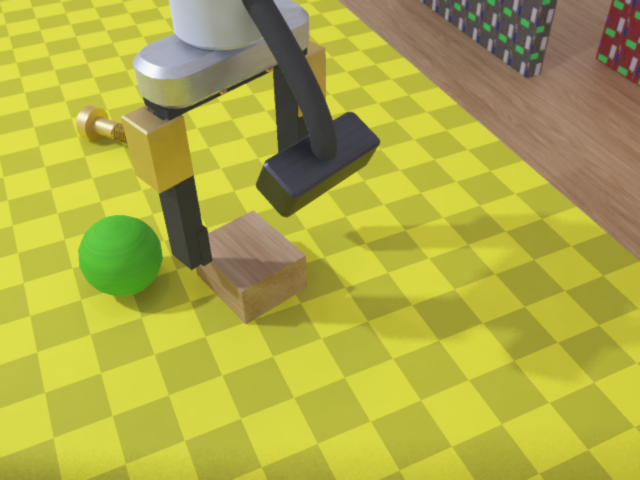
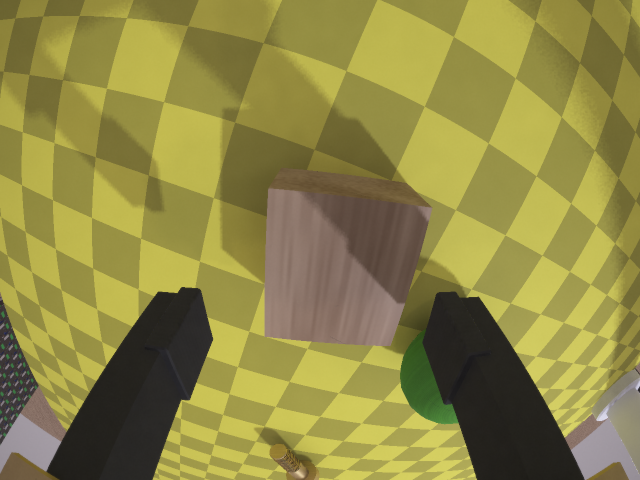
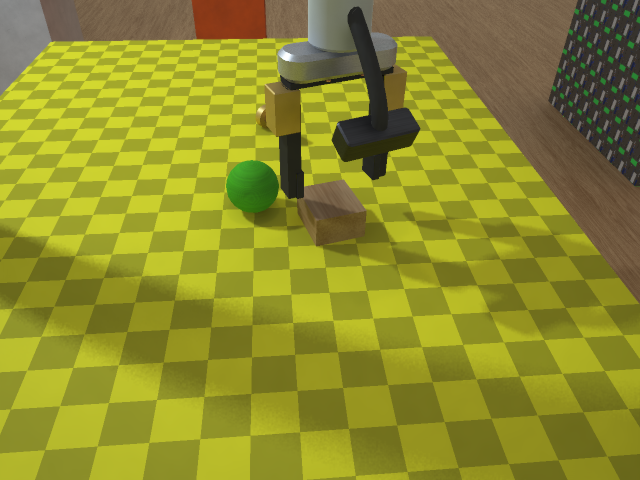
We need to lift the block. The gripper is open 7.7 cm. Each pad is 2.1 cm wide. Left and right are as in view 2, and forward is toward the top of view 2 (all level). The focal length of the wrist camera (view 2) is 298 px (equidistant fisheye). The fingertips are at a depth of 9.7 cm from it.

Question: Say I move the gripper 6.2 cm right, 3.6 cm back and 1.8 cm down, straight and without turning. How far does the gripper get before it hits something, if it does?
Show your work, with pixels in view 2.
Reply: Path of the gripper's tip: [318, 321] to [448, 348]
Height above the table: 4.5 cm to 2.7 cm
After 3.3 cm, a finger hits the ball at [476, 350].
Answer: About 3.3 cm

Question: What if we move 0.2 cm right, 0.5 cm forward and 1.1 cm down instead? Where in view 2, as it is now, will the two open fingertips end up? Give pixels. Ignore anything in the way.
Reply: [219, 285] and [427, 288]

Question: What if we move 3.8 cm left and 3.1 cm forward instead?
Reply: [97, 236] and [318, 239]

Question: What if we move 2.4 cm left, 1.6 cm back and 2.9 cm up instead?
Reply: [133, 397] and [365, 421]

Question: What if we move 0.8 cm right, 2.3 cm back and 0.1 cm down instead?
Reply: [240, 359] and [433, 359]

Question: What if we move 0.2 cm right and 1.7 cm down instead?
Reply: [225, 288] and [420, 291]

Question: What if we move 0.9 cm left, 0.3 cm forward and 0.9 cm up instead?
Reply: [171, 323] and [411, 331]

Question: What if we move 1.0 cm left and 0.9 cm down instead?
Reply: [191, 299] and [396, 305]
